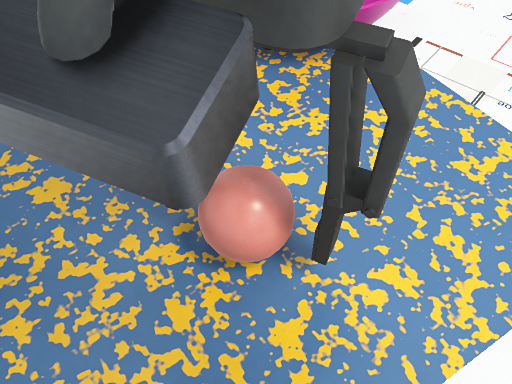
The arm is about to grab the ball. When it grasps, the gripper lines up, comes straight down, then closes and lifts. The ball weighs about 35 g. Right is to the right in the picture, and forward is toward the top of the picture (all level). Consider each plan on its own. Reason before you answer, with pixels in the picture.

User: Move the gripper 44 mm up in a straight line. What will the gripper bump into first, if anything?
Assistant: Path of the gripper's tip: (249, 222) to (248, 161)
Height above the table: 16 mm to 60 mm
Nothing is in the way.
Answer: Nothing

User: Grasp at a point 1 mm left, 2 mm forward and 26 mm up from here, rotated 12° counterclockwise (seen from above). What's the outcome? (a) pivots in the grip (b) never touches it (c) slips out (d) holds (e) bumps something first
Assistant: Open fingertips: (172, 174) and (323, 198)
Their height above the table: 42 mm
Way in: clear.
The fingers overlap it by 6 mm from their tips.
They meet a corner or a slope.
That's too steep for friction to hold.
Answer: c

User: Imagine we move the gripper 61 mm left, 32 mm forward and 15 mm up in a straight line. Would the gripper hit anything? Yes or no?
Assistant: Path of the gripper's tip: (249, 222) to (134, 156)
Height above the table: 16 mm to 31 mm
After 15 mm, a finger hits the ball at (291, 225).
Answer: Yes

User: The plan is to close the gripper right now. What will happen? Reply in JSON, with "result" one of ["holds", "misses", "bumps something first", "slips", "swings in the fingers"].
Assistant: Open fingertips: (186, 200) and (316, 246)
Their height above the table: 16 mm
Way in: clear.
The fingers overlap it by 32 mm from their tips.
Width at the pads: 47 mm
Once gripped, the pads press on it head-on.
Weight: about 35 g
Center of mass: (246, 213), 1 mm horizontally from the middle of where it's gripped
The pads can hold that.
Answer: {"result": "holds"}

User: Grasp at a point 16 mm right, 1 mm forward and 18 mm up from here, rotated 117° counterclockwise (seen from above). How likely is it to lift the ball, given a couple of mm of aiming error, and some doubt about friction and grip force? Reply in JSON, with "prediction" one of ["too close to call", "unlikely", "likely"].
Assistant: Open fingertips: (276, 145) and (289, 262)
Their height above the table: 34 mm
Way in: clear.
The fingers overlap it by 12 mm from their tips.
They meet a corner or a slope.
That's too steep for friction to hold.
Answer: {"prediction": "unlikely"}

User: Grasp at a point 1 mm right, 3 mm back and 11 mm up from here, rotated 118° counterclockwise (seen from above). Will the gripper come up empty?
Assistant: Open fingertips: (247, 160) and (255, 278)
Their height above the table: 27 mm
Way in: clear.
The fingers overlap it by 21 mm from their tips.
Width at the pads: 46 mm
Once gripped, the pads press on it about 10° from head-on.
Weight: about 35 g
Center of mass: (246, 213), 2 mm horizontally from the middle of where it's gripped
The pads can hold that.
Answer: No.
